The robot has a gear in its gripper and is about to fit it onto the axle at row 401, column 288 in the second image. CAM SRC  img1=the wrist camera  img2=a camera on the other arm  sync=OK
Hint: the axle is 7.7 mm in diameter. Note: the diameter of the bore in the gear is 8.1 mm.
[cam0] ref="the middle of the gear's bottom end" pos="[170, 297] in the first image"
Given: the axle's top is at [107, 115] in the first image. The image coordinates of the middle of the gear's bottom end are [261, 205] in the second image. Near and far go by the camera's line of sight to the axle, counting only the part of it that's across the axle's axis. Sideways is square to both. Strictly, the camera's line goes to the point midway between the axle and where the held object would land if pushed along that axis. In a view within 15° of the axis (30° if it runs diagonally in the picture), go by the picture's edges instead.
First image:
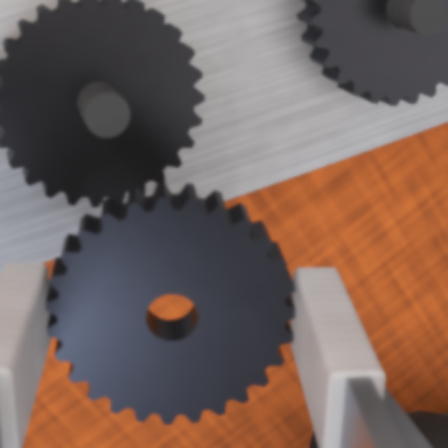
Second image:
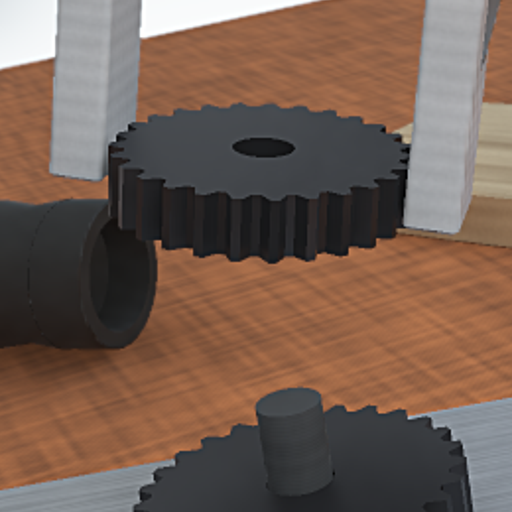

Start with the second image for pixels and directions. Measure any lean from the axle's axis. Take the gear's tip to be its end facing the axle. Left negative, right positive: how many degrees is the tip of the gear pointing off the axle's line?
-10°
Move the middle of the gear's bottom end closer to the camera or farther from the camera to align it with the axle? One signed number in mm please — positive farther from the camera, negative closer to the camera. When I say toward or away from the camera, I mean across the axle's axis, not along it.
-28.2
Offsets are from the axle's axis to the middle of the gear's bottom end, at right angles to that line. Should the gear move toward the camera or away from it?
toward
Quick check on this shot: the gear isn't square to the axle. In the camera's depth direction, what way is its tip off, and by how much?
Away from the camera, 4°
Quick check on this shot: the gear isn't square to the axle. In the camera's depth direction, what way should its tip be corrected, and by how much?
Toward the camera, 4°
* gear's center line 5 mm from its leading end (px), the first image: [171, 310]
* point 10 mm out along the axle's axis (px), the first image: [117, 129]
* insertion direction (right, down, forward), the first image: [-0.33, -0.19, 0.93]
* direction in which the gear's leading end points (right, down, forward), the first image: [-0.14, -0.19, 0.97]
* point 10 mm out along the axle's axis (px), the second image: [275, 321]
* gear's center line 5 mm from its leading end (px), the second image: [262, 169]
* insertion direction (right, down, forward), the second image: [0.13, 0.97, 0.22]
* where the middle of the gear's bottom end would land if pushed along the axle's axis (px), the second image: [279, 315]
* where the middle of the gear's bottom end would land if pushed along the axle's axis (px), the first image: [150, 262]
